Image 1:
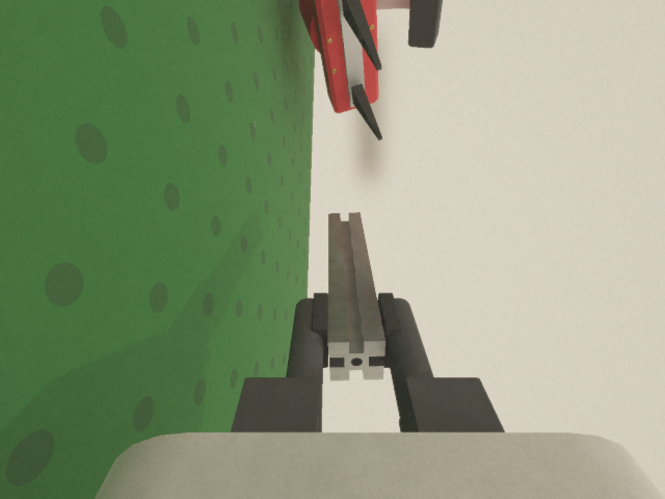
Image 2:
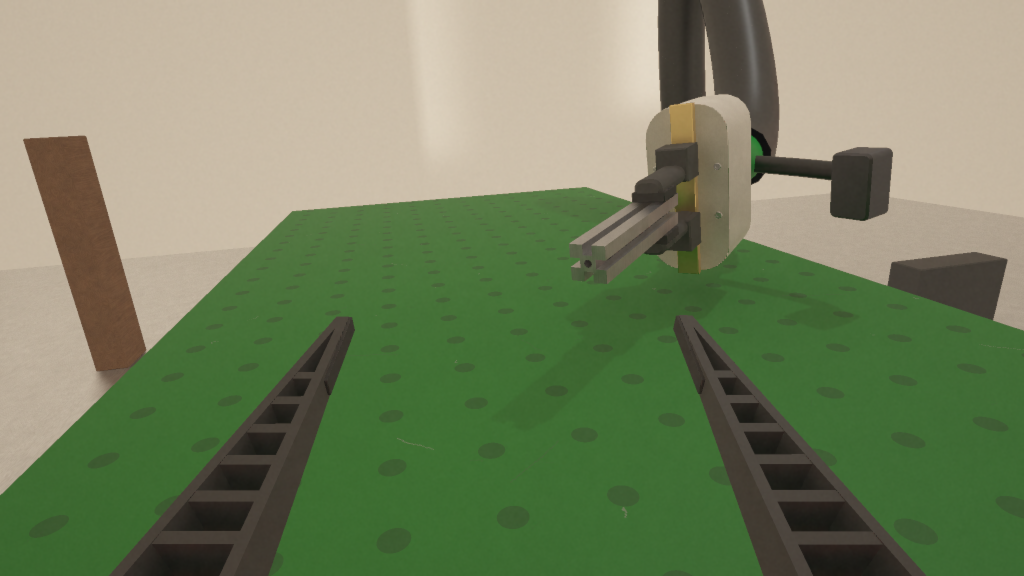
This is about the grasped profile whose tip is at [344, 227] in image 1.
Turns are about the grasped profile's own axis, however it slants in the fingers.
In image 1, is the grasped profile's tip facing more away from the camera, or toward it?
Away
